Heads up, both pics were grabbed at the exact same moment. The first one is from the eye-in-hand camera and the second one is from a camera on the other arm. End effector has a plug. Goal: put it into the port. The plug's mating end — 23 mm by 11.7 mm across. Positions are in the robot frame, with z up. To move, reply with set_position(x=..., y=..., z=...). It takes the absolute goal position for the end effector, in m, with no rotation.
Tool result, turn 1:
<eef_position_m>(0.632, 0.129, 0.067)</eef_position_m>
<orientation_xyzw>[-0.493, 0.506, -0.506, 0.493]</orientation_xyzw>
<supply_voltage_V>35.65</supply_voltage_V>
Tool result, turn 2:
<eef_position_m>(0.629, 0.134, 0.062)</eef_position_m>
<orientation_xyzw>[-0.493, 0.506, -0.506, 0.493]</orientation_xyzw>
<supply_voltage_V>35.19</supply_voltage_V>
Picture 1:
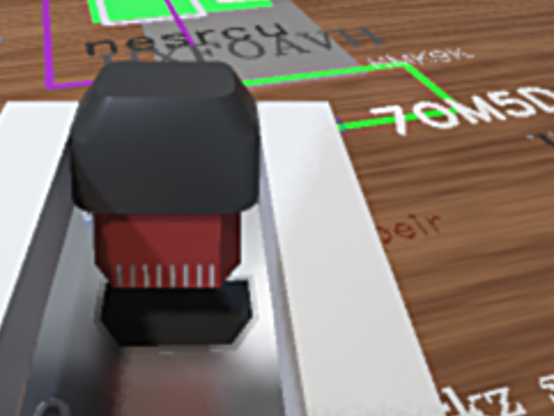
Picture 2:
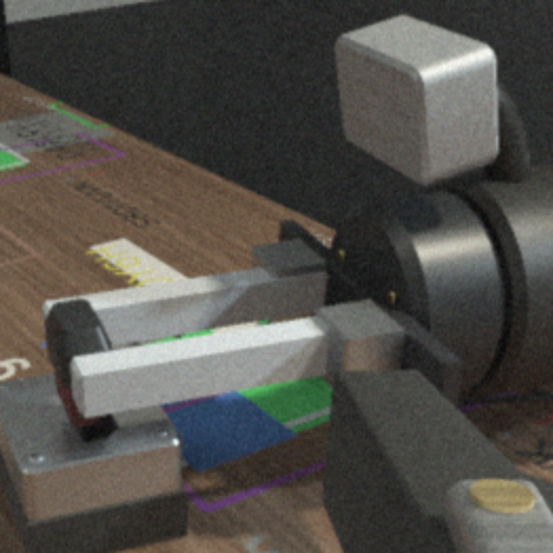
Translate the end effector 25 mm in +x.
set_position(x=0.654, y=0.134, z=0.062)
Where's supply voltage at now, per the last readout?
35.19 V
